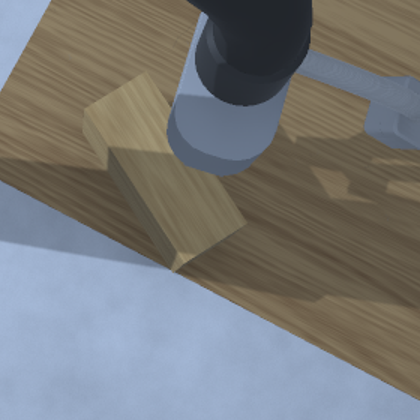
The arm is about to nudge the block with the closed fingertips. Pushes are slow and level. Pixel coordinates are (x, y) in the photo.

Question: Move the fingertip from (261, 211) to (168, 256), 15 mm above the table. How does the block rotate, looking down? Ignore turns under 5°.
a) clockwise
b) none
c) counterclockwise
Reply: a

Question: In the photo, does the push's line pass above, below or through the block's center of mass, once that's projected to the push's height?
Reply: Below it

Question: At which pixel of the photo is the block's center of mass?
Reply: (160, 175)

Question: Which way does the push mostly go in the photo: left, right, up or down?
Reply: left
